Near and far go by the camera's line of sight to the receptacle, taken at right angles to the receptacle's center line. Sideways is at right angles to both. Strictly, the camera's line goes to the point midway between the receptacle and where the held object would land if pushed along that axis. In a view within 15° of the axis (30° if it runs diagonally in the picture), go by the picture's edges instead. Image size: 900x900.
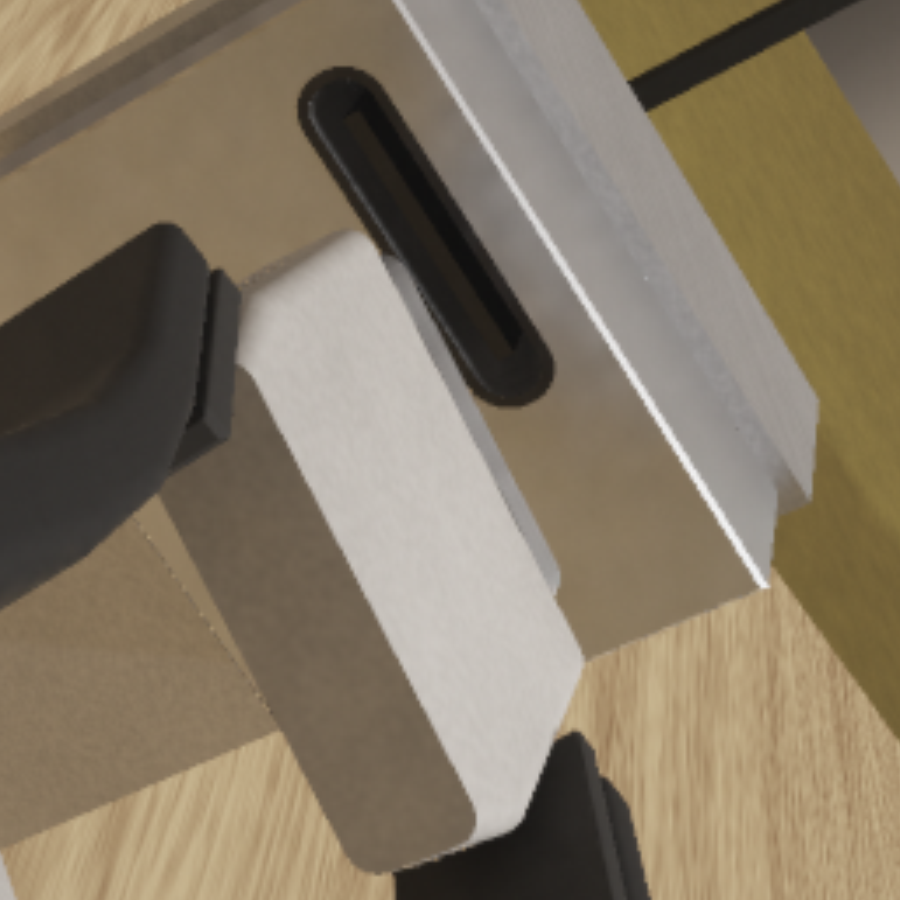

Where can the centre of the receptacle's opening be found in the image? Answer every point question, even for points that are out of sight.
(427, 241)
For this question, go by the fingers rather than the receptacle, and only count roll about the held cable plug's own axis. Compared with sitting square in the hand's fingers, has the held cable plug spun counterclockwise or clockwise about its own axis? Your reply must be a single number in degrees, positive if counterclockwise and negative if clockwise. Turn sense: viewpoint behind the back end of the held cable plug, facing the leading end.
-4
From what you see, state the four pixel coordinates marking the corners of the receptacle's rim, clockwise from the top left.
(298, 102), (357, 68), (553, 377), (494, 405)
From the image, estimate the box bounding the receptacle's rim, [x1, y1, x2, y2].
[298, 68, 553, 405]
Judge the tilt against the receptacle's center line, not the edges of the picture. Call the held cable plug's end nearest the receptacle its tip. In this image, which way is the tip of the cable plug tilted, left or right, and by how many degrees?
Right, 6 degrees
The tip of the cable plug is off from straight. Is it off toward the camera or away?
away
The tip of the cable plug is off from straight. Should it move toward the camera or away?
toward
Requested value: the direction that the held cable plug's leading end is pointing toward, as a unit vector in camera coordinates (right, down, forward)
[0.23, -0.17, 0.96]
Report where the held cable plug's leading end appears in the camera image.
(453, 430)
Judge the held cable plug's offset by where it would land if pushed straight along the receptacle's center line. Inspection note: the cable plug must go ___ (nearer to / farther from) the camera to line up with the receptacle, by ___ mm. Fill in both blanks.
Nearer to, 7 mm
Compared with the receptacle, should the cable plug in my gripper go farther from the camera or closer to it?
It should go closer to the camera.
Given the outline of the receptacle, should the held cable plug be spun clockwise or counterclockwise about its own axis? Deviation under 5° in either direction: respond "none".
none
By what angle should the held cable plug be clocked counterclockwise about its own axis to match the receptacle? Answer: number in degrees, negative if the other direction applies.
2
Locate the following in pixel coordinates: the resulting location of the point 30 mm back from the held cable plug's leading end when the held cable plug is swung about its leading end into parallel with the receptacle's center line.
(356, 656)
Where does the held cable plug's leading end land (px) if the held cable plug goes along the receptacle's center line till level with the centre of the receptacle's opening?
(483, 360)
